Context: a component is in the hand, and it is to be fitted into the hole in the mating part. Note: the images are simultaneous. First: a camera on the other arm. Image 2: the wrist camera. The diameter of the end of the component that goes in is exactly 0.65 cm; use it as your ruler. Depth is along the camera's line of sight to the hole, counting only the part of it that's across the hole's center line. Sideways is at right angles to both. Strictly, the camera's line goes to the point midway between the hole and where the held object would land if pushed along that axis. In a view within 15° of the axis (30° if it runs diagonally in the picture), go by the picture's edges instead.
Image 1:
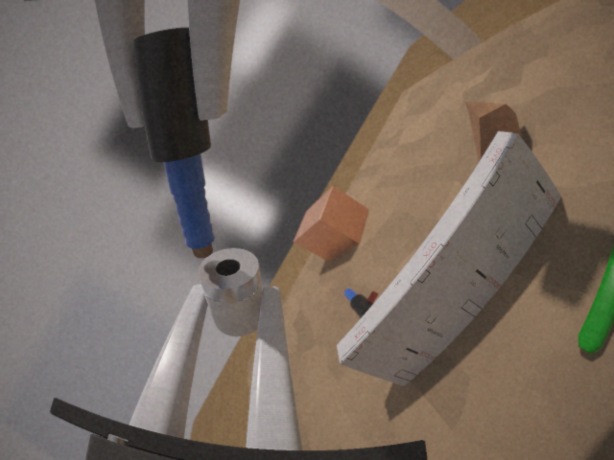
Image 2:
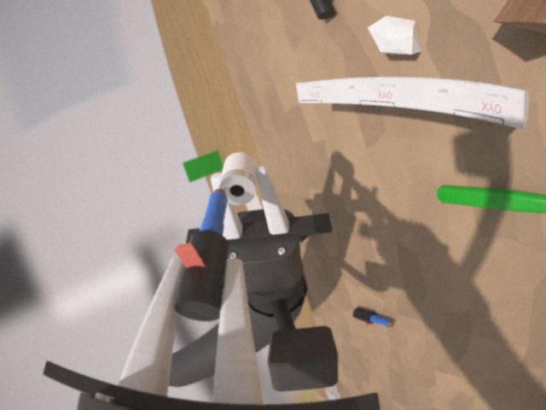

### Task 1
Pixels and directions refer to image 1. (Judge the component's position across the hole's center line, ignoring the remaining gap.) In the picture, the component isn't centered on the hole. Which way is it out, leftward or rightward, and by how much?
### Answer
Leftward, 6.5 mm
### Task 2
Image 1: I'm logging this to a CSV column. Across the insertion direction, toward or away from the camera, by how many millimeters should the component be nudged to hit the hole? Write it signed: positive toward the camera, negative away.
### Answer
5.7
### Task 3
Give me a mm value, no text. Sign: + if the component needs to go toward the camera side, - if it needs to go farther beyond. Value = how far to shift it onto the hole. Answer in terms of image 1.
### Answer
5.7
